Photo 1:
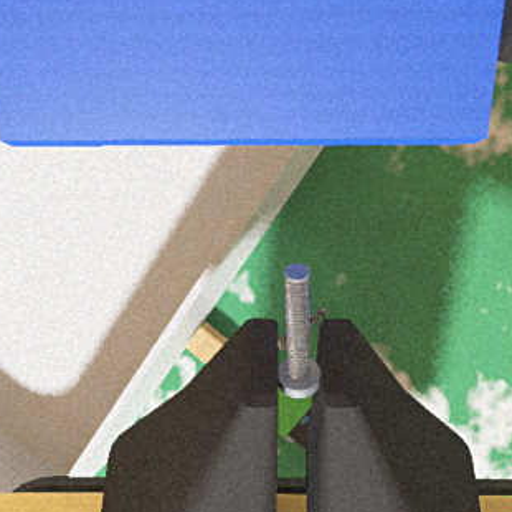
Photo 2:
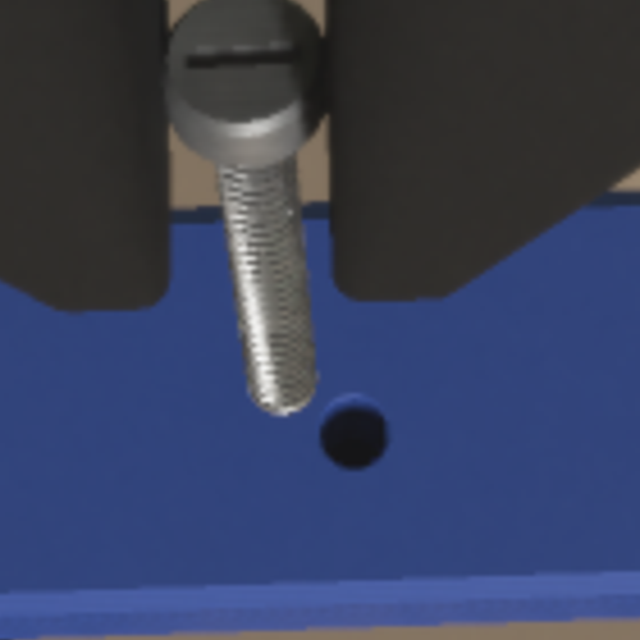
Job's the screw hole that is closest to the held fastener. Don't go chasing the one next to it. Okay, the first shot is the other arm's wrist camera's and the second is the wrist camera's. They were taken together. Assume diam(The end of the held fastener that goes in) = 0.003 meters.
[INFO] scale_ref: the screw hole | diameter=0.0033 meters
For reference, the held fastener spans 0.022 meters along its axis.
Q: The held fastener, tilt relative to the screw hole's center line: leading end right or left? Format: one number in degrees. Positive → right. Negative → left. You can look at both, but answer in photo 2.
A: 2
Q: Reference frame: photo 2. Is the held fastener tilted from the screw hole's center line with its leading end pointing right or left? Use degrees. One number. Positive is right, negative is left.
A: 2
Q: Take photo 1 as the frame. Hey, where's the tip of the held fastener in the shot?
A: x=297, y=271
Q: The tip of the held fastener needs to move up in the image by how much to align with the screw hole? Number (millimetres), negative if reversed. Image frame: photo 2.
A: 1
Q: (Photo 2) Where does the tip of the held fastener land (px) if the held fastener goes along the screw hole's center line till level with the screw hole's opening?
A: x=292, y=443
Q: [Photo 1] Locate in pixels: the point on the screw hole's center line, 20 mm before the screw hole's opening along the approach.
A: x=271, y=290
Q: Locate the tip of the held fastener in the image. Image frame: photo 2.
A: x=282, y=384
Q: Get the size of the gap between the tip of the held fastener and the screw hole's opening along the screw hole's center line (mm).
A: 17 mm
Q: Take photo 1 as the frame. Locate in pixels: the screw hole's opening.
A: x=270, y=122
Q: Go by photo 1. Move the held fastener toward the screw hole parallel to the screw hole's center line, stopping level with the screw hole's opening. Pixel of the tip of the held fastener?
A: x=299, y=123
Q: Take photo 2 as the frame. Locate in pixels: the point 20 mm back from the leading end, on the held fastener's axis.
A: x=246, y=86
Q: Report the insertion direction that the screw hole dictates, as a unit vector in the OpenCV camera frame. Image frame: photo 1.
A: [-0.01, -0.84, -0.54]
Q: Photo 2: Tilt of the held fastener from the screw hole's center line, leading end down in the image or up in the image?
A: down
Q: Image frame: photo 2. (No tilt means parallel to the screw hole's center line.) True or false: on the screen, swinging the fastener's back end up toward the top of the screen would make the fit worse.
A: True
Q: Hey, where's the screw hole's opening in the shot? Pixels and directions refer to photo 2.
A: x=353, y=432
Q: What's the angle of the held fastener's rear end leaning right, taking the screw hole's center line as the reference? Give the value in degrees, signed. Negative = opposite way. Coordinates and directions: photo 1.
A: 1
